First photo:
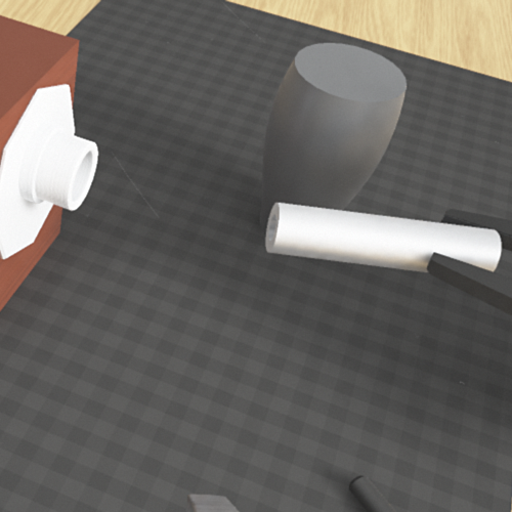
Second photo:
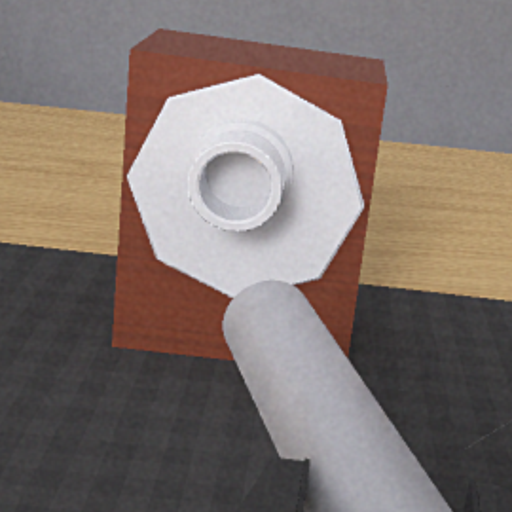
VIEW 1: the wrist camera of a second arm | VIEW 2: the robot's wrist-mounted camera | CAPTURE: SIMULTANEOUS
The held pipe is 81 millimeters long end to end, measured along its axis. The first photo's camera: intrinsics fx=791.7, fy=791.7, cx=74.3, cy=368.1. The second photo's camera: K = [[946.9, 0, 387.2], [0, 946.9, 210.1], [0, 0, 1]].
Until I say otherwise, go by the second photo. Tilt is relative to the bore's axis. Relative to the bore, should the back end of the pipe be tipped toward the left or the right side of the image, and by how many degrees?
Toward the left side, 19 degrees
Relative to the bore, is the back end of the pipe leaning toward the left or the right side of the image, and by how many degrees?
Toward the right side, 19 degrees
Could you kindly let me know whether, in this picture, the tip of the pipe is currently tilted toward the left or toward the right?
The tip is tilted toward the left.
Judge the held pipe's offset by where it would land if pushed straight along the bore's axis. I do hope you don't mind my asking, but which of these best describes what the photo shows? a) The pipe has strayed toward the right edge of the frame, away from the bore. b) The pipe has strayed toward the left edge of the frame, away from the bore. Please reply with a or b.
a
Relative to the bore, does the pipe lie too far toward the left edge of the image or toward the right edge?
It lies too far toward the right edge.
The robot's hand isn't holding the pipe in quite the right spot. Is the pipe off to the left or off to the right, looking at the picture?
It's off to the right.
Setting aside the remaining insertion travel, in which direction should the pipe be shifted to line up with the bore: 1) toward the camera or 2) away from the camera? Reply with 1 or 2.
1
